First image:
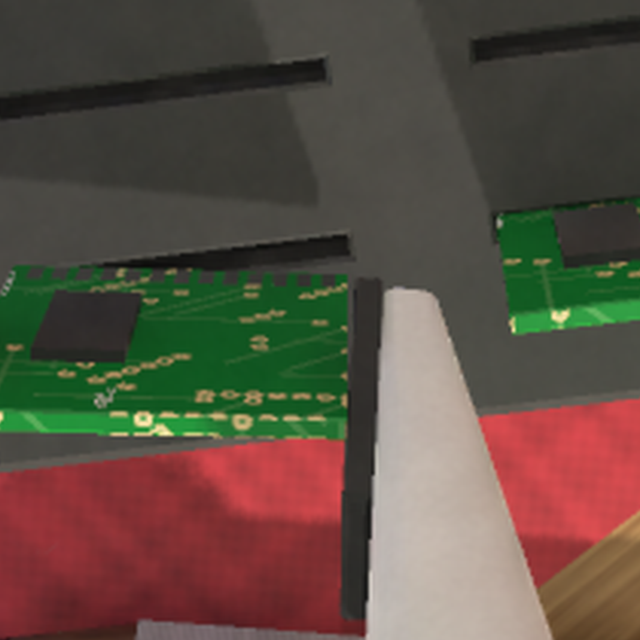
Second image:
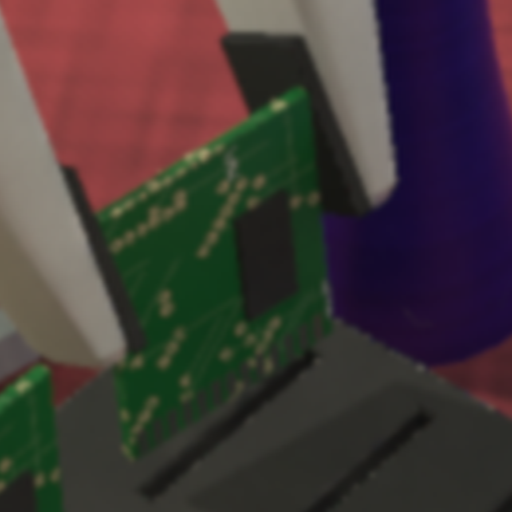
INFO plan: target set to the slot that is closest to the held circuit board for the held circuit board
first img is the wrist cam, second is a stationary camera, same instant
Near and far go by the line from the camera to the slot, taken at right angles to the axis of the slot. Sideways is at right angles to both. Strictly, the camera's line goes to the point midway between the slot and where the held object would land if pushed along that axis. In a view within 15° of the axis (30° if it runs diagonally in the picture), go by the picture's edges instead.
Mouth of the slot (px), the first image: [186, 265]
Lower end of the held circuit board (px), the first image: [181, 278]
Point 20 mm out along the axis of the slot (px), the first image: [159, 333]
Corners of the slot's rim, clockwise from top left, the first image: [23, 273], [347, 234], [350, 256], [27, 295]
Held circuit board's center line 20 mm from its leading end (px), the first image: [161, 356]
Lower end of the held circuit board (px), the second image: [230, 393]
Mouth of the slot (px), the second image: [231, 421]
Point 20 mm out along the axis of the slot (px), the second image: [223, 283]
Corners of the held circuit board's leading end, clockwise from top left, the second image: [124, 455], [323, 326], [333, 333], [134, 463]
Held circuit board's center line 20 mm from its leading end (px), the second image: [213, 255]
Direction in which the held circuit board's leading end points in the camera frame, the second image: [0.11, 0.79, 0.60]
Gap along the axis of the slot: 4.0 mm
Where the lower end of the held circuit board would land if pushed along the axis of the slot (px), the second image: [231, 421]
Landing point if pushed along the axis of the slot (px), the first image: [186, 265]
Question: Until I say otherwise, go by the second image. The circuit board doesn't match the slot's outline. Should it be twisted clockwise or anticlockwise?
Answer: anticlockwise
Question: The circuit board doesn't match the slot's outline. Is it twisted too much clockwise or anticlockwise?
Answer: clockwise
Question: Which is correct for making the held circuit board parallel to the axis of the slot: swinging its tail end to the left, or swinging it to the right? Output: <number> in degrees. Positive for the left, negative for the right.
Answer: -2
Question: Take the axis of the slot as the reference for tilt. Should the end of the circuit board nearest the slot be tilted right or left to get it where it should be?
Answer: left
